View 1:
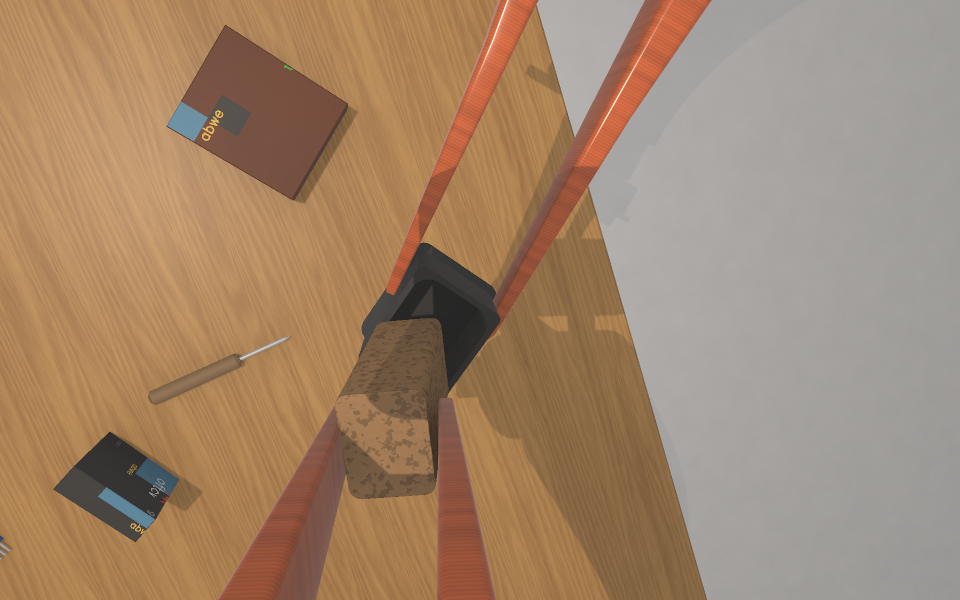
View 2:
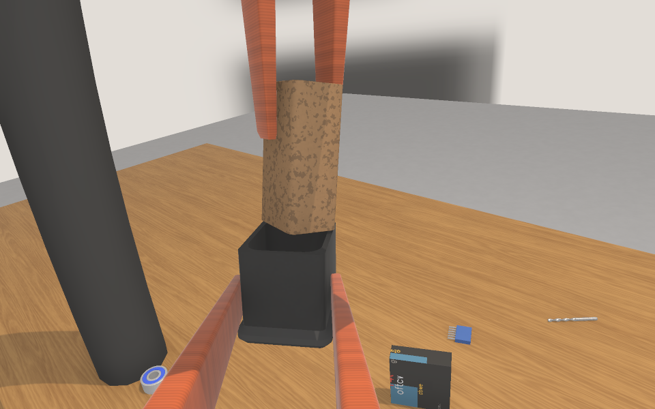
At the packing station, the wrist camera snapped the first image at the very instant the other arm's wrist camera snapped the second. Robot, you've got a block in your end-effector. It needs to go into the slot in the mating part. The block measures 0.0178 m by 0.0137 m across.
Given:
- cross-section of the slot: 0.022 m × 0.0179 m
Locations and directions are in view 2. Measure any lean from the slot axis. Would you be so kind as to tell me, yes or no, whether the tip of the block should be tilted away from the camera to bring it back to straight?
Yes

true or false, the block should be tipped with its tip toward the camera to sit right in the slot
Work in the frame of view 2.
false

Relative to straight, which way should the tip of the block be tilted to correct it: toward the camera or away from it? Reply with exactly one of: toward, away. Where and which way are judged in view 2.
away

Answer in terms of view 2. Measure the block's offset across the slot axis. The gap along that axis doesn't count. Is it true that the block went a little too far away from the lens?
Yes

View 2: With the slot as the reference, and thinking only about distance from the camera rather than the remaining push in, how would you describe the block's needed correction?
Closer to the camera

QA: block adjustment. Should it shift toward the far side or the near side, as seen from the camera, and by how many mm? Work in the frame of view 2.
Near side, 5.4 mm

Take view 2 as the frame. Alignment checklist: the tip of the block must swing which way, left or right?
right

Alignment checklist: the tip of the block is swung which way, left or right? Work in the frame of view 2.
left

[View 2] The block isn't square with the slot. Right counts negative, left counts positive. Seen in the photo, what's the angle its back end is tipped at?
-4°

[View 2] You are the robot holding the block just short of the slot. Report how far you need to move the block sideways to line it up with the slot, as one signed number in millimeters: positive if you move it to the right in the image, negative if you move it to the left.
-1.7 mm
